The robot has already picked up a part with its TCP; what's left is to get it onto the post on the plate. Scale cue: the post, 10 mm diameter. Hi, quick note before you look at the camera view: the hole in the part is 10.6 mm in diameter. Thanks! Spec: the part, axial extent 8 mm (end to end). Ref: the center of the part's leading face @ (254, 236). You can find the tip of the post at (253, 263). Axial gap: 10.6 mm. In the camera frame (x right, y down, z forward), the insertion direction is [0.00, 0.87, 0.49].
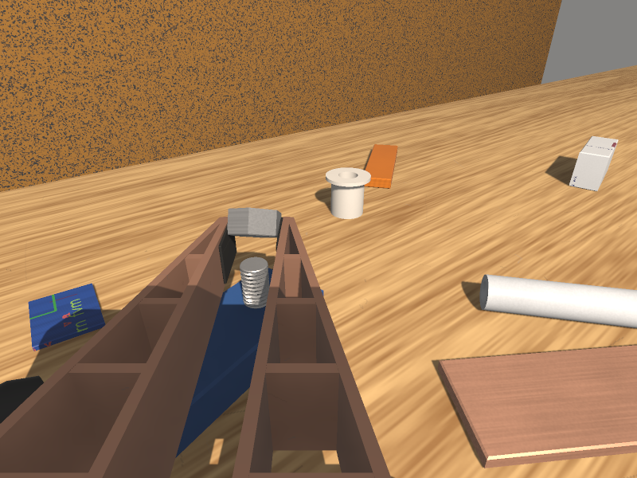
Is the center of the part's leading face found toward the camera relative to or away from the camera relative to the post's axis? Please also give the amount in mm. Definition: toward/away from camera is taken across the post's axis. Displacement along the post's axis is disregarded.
0.3 mm away
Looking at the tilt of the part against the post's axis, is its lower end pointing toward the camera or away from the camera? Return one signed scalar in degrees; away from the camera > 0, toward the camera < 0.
-31
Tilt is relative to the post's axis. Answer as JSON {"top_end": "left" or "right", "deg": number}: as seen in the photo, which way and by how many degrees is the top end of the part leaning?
{"top_end": "right", "deg": 8}
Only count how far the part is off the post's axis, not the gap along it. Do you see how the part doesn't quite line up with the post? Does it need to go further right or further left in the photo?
It needs to go further left.
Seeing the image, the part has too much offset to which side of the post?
The right
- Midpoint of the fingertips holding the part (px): (258, 234)
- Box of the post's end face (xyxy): [239, 256, 267, 271]
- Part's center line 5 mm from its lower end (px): (255, 221)
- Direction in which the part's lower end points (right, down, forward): [-0.04, 1.00, -0.04]
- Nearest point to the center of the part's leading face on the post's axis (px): (251, 236)
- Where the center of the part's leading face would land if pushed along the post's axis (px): (256, 263)
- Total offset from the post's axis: 1.1 mm
